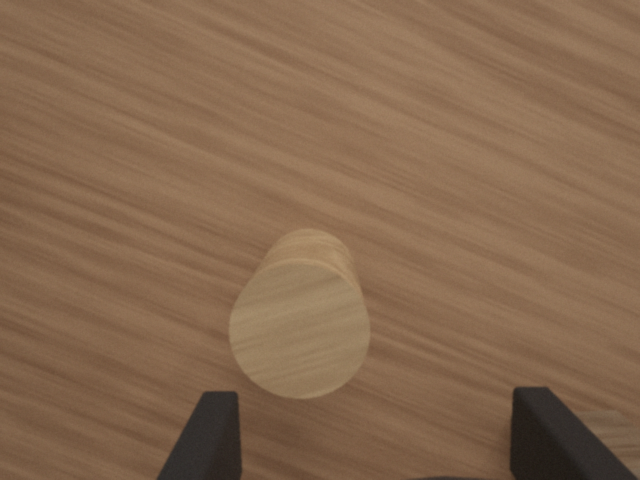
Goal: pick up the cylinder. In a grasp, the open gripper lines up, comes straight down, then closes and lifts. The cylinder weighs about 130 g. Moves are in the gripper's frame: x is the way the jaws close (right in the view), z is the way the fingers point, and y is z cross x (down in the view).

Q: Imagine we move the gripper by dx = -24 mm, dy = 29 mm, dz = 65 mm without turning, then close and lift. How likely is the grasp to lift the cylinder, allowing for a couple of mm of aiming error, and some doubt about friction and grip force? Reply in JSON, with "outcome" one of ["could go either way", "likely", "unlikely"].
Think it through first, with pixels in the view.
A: Open fingertips: (212, 408) and (378, 405)
Their height above the table: 96 mm
Way in: clear.
Between the pads: nothing. They close 2 mm short of it.
Answer: {"outcome": "unlikely"}

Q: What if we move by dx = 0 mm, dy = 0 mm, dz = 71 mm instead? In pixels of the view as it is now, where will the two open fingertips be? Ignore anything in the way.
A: (273, 329) and (439, 326)

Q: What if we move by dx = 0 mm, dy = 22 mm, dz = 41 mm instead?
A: (266, 423) and (459, 421)
